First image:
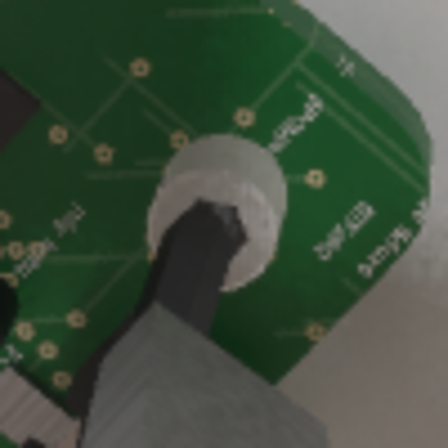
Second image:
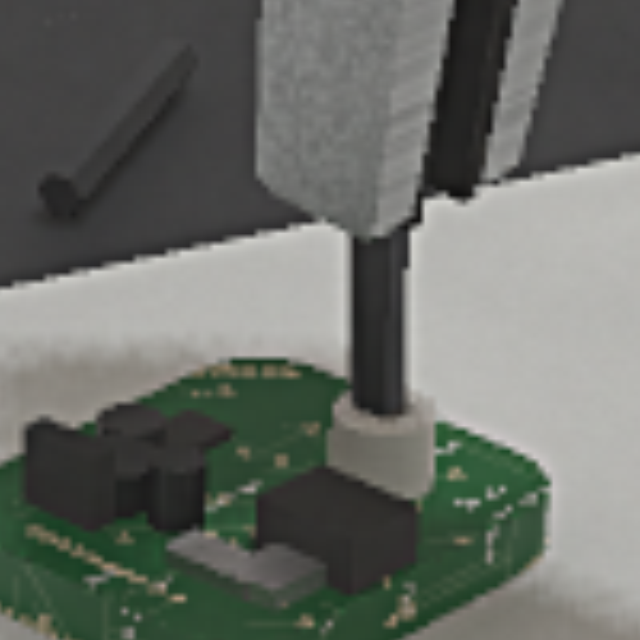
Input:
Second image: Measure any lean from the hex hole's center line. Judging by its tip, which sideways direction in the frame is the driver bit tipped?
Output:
Right
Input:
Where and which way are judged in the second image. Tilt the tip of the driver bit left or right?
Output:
Left
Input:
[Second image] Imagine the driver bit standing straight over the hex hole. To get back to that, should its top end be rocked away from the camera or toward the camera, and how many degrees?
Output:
Away from the camera, 8 degrees.
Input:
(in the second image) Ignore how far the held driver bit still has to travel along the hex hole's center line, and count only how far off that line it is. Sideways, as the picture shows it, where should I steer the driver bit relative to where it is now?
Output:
Further right
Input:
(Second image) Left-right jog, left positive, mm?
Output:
-0.7 mm
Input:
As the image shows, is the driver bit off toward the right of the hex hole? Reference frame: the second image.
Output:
No
